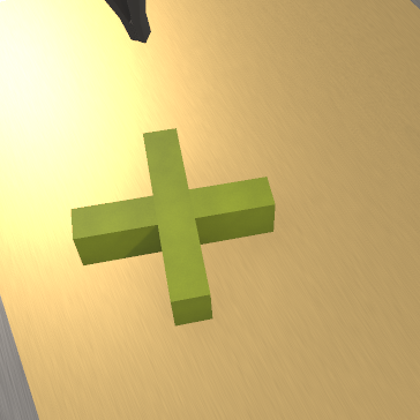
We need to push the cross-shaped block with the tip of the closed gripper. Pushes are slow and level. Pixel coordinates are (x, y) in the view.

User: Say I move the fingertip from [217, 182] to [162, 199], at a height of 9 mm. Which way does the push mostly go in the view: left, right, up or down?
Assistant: left

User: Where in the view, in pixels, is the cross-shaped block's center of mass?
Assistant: [175, 220]

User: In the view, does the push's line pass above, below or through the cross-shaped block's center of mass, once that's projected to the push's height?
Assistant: Above it

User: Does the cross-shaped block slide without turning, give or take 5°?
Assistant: No.
